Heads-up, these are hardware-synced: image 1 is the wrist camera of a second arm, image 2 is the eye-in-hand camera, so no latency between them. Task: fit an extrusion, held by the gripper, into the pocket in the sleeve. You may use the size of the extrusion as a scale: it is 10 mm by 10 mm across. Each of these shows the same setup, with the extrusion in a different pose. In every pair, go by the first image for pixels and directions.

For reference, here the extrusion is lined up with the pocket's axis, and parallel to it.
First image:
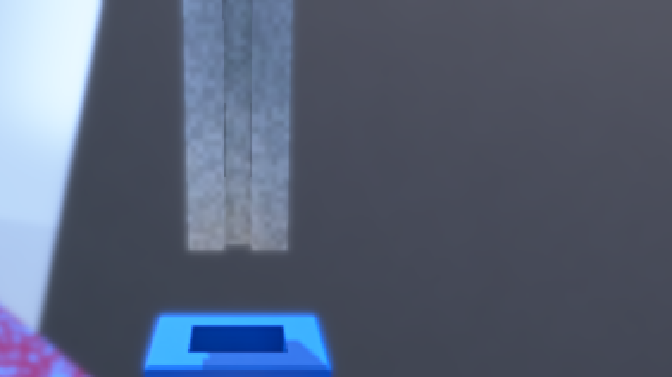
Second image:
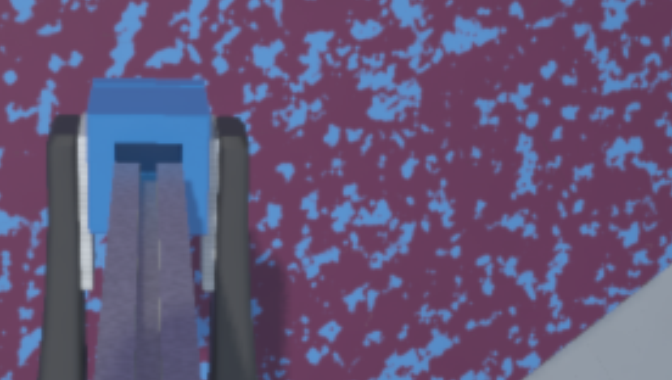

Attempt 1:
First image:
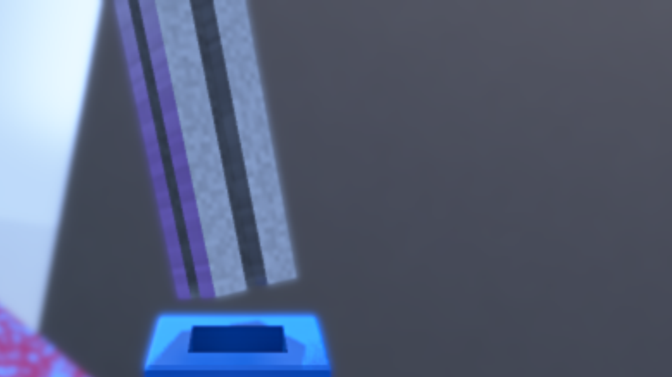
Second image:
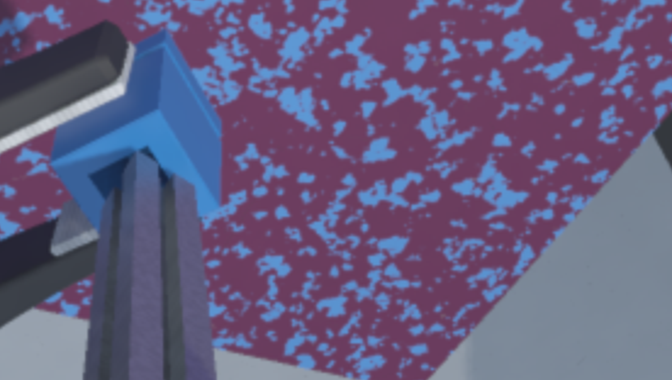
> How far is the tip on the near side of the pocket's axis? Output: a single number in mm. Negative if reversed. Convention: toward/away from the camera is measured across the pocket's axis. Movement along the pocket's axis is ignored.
-2.6
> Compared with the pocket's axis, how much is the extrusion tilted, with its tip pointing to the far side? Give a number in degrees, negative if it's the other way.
-10

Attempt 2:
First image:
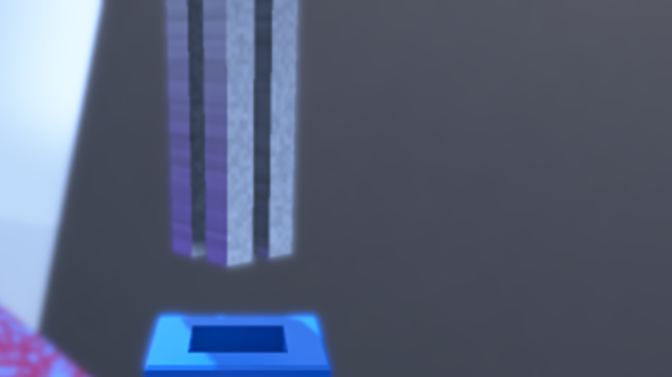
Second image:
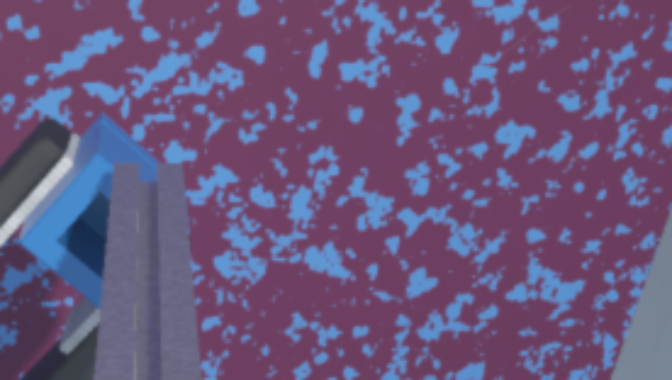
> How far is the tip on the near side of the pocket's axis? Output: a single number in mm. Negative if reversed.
-11.1
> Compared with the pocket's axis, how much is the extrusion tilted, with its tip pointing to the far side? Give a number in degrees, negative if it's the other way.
0

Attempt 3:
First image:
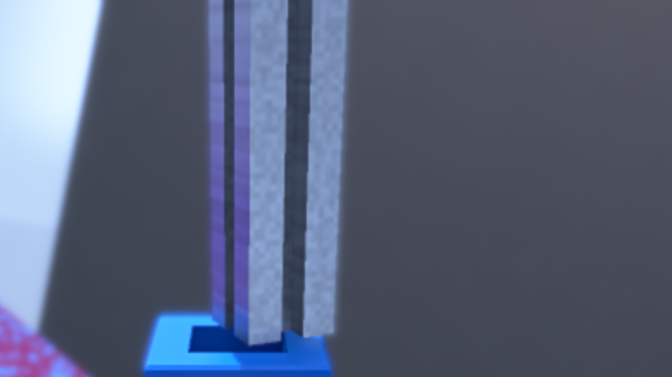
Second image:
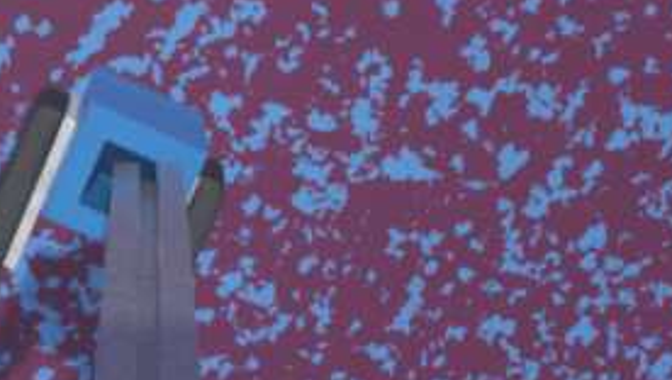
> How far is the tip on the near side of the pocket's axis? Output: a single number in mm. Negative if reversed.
-0.4
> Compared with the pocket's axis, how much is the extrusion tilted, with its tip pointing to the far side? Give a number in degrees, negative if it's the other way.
0

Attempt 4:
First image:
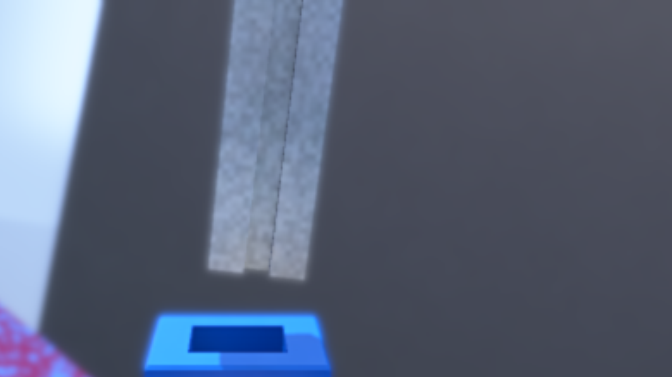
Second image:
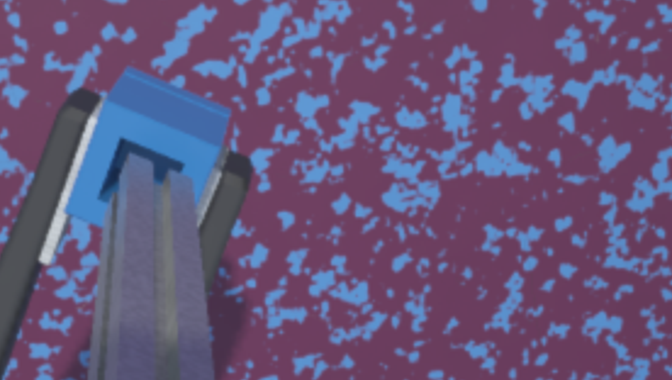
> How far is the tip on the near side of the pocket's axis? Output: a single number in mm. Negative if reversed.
-0.7
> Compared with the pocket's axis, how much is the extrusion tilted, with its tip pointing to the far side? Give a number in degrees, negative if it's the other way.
-2

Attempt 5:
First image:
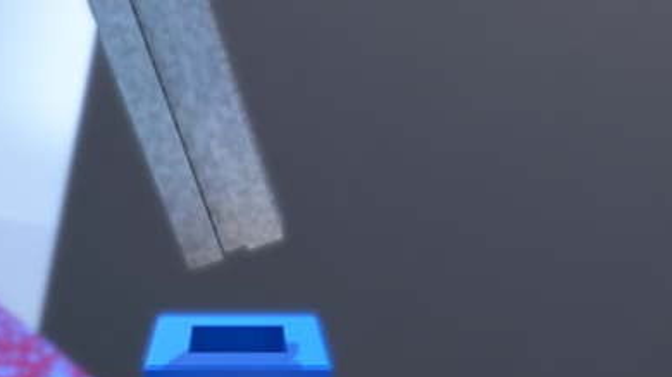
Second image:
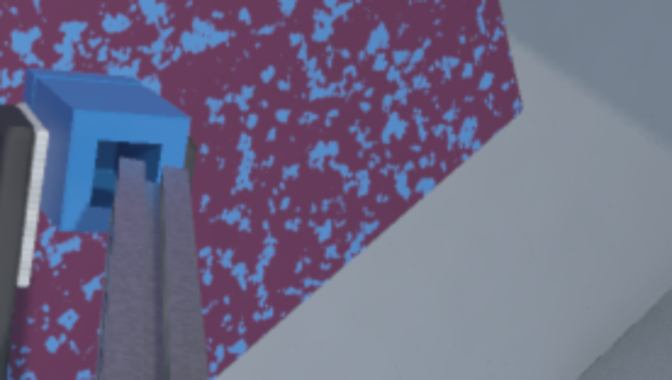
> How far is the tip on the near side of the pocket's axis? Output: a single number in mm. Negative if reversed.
0.0
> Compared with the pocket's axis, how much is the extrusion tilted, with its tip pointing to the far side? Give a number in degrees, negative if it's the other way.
+1
